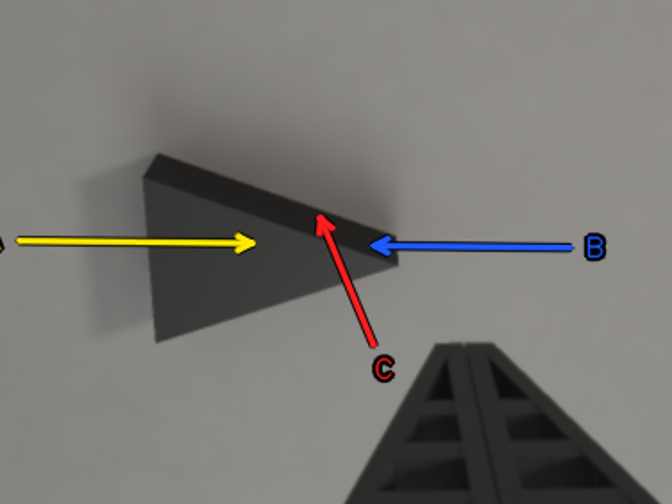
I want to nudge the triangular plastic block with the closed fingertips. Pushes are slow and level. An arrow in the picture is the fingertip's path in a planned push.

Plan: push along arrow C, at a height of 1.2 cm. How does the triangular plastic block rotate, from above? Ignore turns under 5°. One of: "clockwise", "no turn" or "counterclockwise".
counterclockwise
